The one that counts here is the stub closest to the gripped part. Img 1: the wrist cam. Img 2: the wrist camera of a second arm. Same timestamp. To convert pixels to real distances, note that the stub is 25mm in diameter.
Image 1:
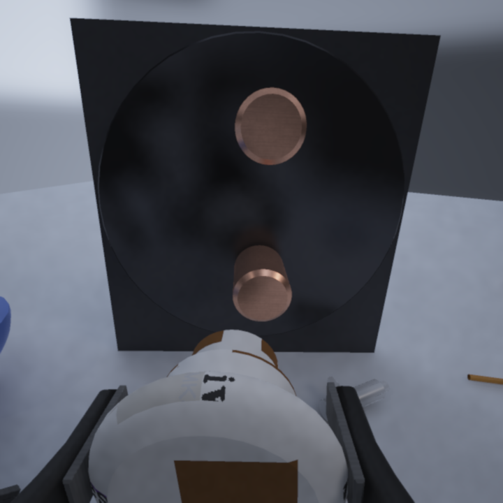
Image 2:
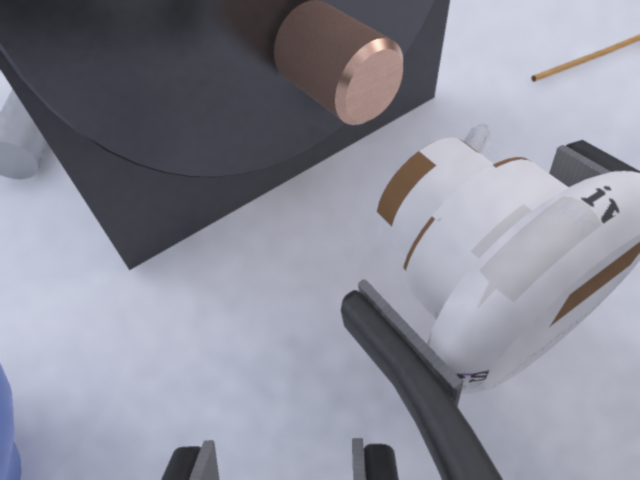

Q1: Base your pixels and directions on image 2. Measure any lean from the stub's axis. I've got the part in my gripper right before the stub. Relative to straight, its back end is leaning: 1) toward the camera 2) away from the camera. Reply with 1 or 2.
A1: 1
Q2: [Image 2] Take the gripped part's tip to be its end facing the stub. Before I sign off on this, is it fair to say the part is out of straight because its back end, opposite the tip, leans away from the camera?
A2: No
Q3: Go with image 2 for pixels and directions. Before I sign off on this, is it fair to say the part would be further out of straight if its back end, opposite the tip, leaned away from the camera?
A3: No
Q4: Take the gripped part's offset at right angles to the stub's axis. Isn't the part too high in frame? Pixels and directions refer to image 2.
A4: No
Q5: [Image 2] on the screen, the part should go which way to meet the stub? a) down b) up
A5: b
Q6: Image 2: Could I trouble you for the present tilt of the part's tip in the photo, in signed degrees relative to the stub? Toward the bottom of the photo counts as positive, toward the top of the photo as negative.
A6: -3.4°
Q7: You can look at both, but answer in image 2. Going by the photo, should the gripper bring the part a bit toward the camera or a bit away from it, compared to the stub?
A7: A bit away from the camera, 0.8 mm.
